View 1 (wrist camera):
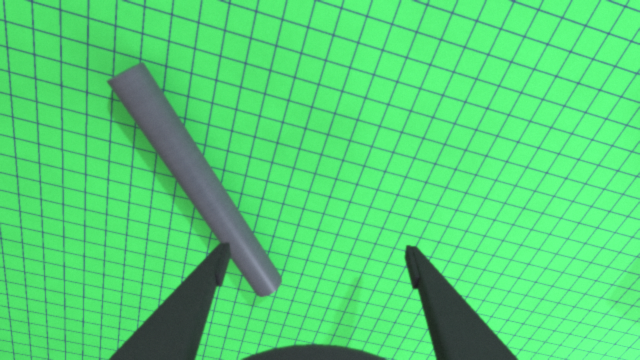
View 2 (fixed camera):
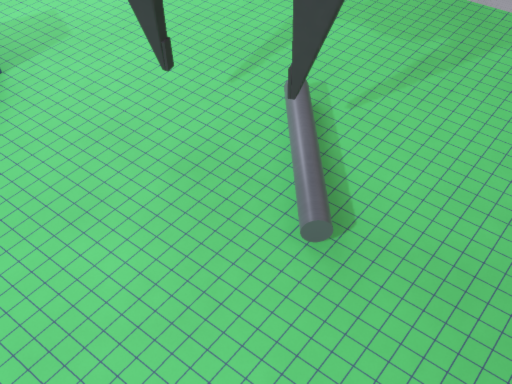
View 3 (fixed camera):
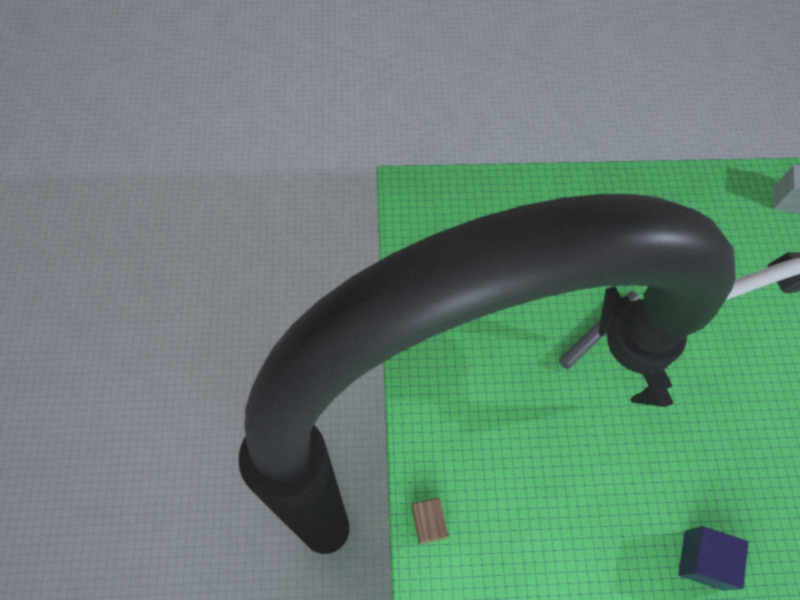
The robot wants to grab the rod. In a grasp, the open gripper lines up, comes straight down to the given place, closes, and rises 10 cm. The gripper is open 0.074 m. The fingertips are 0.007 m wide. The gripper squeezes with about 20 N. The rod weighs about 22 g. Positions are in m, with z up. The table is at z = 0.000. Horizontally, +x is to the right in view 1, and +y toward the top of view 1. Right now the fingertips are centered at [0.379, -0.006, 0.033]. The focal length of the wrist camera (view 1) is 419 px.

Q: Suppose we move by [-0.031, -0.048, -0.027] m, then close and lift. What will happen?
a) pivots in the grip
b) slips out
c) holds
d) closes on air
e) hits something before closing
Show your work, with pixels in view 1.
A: Open fingertips: [191, 285] and [329, 287]
Their height above the table: 0.006 m
Way in: clear.
The fingers overlap it by 0.010 m from their tips.
They meet a corner or a slope.
That's too steep for friction to hold.
Answer: b

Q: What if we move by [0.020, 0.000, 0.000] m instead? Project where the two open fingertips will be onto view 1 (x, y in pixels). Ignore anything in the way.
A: [278, 248] and [453, 251]
